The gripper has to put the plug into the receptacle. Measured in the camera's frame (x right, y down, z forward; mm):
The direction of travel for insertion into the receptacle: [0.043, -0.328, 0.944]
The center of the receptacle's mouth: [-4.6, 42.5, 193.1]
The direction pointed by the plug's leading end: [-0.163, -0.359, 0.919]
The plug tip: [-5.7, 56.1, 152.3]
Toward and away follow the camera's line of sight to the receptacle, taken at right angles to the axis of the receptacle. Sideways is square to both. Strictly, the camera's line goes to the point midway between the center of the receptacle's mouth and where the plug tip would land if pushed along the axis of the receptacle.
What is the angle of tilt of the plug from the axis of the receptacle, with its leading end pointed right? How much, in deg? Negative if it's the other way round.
-12
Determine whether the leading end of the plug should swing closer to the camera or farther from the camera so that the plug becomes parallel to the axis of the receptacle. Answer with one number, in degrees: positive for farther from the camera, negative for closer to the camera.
1
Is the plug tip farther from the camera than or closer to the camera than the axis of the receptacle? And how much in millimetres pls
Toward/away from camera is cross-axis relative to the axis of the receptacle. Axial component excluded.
1 mm closer
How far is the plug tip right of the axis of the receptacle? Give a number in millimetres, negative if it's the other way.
1
